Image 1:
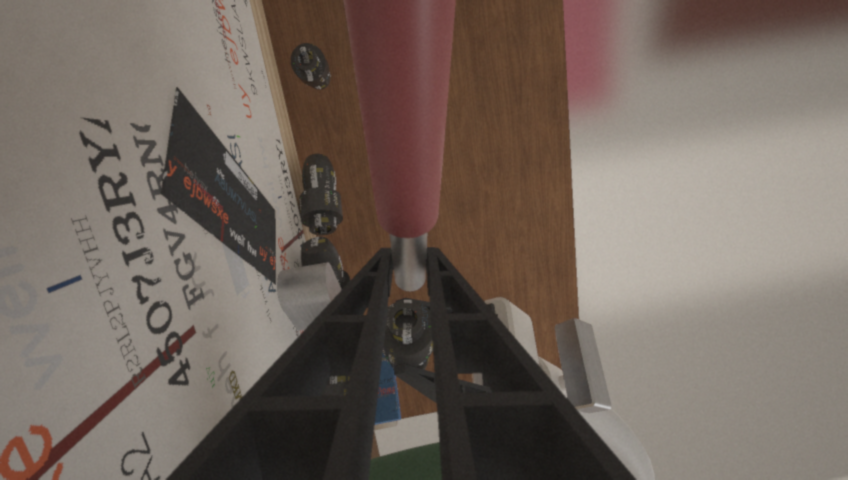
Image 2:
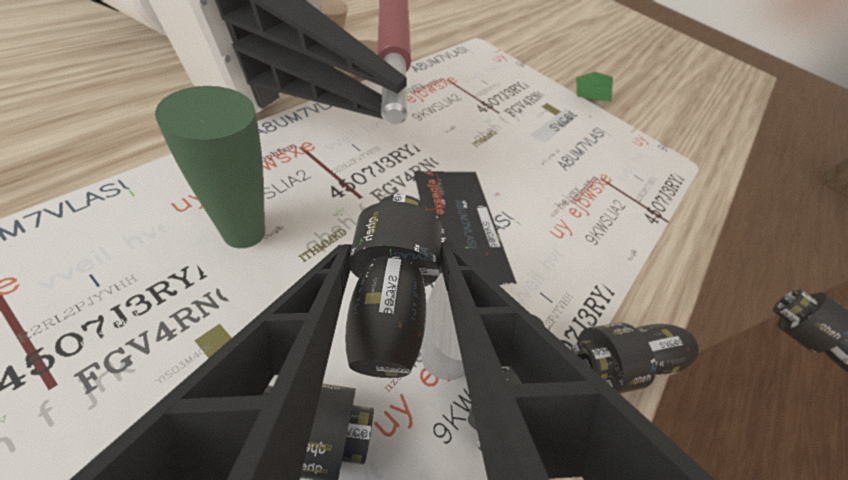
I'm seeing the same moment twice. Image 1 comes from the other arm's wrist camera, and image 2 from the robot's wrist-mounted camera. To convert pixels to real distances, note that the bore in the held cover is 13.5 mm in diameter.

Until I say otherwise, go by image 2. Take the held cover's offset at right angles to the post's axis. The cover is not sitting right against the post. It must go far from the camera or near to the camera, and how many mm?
Near to the camera, by 3.4 mm.
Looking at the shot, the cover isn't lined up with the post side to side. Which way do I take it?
Left
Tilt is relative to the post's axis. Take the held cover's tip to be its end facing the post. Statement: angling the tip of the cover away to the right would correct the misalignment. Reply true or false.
false
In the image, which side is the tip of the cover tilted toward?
Right
